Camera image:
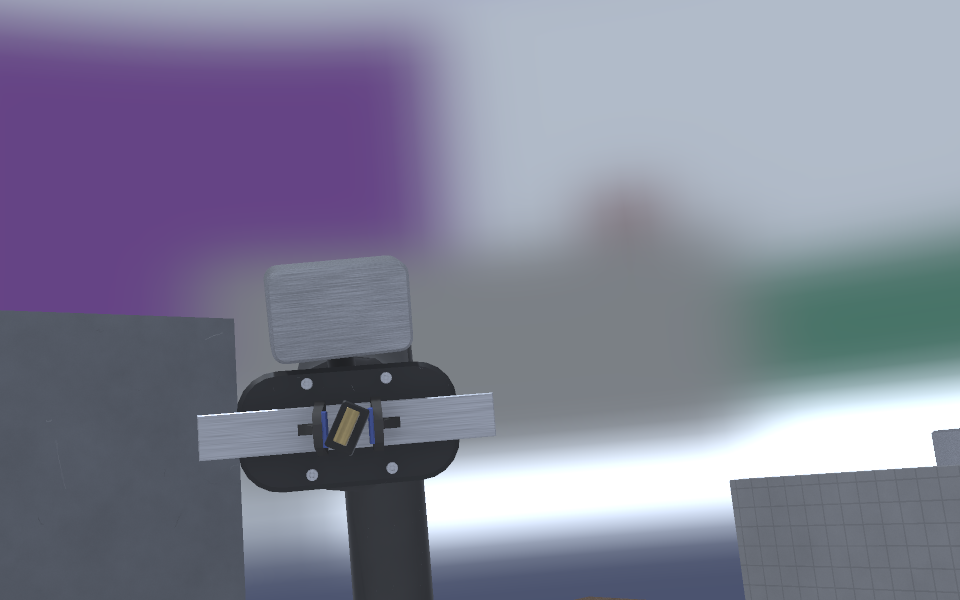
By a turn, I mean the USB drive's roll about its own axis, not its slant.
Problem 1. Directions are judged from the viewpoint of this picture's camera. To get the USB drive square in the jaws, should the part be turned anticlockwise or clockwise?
Anticlockwise
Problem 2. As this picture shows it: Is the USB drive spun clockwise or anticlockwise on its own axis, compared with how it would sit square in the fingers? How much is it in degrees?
Clockwise, 27.1°
